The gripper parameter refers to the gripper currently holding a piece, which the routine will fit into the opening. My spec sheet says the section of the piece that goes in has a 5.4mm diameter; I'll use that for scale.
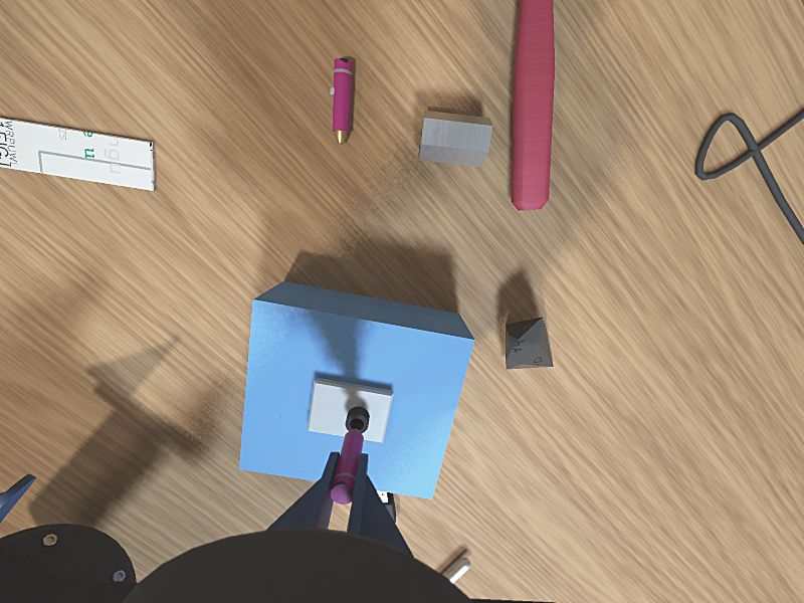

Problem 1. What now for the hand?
It's lined up and straight, so push it straight in.

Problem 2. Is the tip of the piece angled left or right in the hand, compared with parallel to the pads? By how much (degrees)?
0°

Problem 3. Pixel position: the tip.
(355, 431)

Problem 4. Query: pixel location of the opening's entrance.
(356, 424)

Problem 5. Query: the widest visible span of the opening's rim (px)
14 px

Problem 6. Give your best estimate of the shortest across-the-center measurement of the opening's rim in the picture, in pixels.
12 px

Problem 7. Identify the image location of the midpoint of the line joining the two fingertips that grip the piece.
(350, 460)

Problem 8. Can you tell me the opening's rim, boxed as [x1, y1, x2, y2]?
[349, 418, 363, 430]

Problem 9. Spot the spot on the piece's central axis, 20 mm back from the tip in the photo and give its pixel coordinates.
(348, 467)

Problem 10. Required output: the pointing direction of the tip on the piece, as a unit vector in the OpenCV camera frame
[0.00, -0.27, 0.96]

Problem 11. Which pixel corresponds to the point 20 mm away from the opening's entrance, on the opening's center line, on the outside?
(350, 458)

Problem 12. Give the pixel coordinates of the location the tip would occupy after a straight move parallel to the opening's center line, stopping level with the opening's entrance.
(356, 424)
